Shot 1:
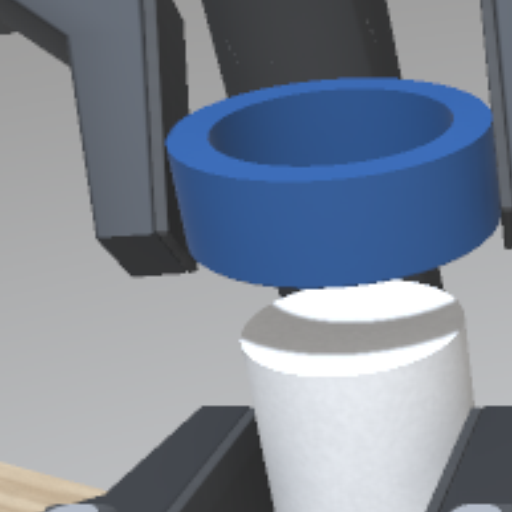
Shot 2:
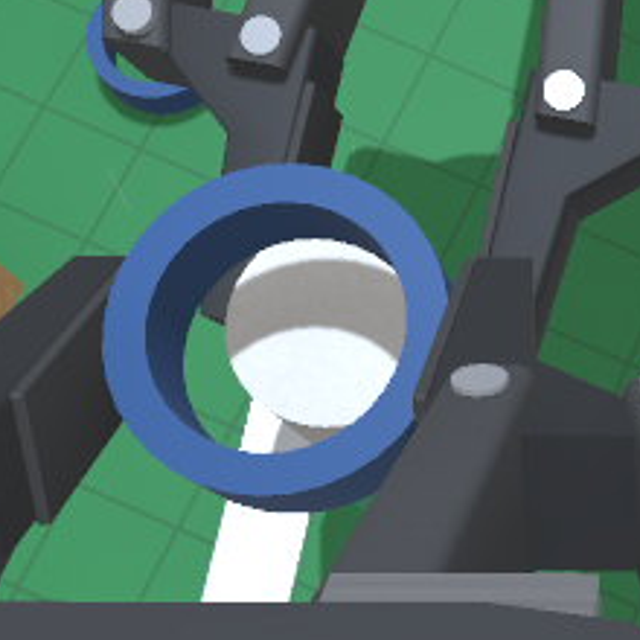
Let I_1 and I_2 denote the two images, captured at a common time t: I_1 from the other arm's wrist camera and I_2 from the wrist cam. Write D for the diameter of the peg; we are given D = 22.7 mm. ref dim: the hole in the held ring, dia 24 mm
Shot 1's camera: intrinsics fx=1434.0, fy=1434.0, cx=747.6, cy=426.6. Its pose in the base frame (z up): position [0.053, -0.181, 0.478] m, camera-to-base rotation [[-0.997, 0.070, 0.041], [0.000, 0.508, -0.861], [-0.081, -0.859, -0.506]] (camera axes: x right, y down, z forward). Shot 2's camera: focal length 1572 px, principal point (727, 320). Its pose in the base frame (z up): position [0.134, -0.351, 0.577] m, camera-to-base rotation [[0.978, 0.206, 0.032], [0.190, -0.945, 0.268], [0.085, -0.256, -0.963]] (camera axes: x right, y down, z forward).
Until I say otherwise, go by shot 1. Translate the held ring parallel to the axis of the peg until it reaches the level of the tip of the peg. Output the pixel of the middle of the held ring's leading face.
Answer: (359, 300)
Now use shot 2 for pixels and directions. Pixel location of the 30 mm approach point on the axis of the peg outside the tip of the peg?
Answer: (251, 227)
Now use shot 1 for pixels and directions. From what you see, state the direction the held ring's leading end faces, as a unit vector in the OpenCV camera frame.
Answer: [0.00, 0.86, 0.51]
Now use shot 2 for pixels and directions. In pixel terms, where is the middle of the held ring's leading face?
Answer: (305, 354)
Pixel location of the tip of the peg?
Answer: (333, 321)
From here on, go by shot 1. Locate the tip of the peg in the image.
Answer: (354, 324)
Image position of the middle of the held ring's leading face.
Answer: (348, 225)
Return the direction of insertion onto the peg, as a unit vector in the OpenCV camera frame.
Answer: [0.00, 0.86, 0.51]
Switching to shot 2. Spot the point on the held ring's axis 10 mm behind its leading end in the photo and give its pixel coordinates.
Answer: (278, 327)
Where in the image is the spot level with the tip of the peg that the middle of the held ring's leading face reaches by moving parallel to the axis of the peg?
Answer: (326, 375)
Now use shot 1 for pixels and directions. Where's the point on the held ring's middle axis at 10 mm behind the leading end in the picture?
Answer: (334, 133)
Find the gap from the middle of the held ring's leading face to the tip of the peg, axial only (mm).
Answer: 9 mm
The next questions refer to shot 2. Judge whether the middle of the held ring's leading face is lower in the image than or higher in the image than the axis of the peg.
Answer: Lower
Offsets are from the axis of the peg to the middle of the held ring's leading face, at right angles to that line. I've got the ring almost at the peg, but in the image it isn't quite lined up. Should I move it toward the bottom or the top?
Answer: top
